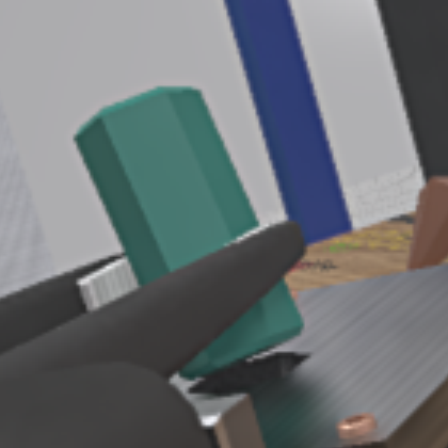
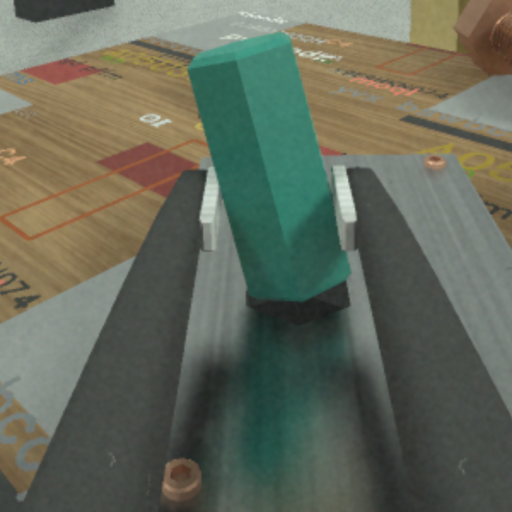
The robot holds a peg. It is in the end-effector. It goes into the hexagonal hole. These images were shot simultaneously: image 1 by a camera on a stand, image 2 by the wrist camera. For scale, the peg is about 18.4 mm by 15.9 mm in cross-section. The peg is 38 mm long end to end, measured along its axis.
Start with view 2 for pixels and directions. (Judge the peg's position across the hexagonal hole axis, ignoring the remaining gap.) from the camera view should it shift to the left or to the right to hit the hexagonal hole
to the left

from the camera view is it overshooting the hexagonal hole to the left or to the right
to the right

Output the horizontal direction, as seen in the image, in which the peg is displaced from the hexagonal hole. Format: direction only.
right

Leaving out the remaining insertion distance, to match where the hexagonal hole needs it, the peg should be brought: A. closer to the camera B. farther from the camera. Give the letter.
B

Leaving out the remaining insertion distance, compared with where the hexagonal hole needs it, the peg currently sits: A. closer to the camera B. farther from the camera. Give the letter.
A

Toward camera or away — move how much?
0.9 mm away from the camera.

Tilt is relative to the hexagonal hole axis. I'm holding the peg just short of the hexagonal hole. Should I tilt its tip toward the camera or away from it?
Away from the camera.

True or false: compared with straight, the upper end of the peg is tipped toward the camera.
False

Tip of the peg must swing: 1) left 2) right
1

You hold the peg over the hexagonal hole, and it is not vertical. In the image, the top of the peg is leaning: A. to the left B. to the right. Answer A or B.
A

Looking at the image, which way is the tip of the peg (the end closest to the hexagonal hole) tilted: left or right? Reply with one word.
right
